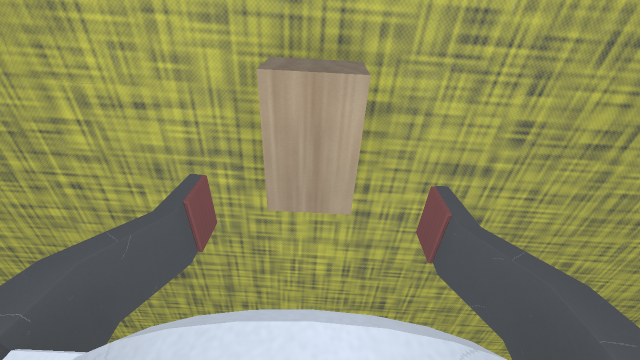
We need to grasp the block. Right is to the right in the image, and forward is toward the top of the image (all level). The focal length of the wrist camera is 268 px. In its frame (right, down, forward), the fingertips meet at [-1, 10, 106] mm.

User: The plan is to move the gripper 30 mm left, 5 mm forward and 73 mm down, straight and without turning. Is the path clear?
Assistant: No.

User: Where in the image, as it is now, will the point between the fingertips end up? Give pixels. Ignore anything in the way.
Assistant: [273, 122]

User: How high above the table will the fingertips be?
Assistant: 4 mm

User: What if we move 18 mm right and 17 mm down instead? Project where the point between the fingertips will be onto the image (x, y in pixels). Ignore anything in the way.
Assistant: [358, 181]

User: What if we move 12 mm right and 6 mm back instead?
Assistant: [347, 218]

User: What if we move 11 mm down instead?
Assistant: [318, 189]

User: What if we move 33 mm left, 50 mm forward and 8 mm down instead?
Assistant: [214, 66]

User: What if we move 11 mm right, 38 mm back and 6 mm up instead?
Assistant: [342, 278]

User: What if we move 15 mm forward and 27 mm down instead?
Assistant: [319, 140]

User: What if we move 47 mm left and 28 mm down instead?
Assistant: [223, 167]
